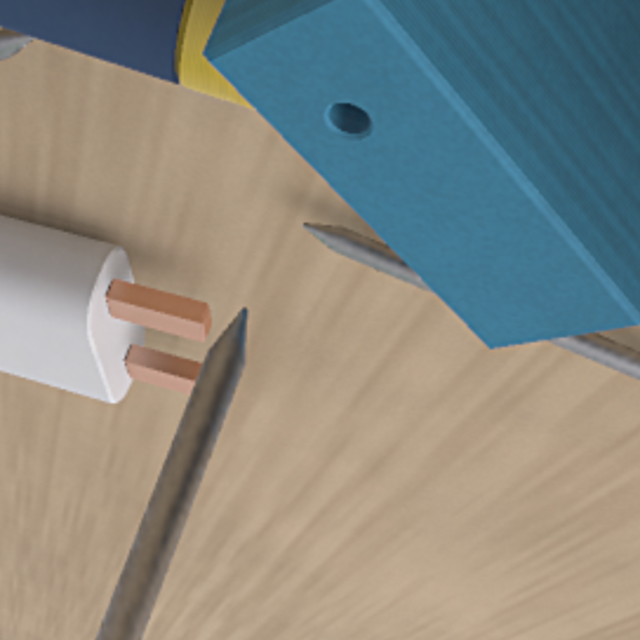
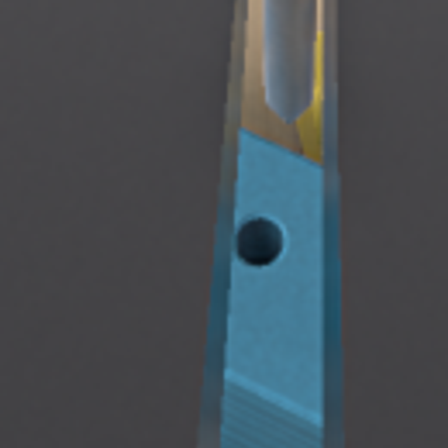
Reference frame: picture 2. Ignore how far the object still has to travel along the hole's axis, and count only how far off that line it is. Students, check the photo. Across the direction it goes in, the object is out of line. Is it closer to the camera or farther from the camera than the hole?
Farther

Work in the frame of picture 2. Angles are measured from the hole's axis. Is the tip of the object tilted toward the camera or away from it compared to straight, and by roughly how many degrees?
Away from the camera, 4°

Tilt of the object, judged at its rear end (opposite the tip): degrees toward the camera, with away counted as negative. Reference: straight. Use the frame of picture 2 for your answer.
4°

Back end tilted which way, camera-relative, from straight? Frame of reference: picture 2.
Toward the camera.

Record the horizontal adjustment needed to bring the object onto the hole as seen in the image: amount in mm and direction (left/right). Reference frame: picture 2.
2.1 mm left
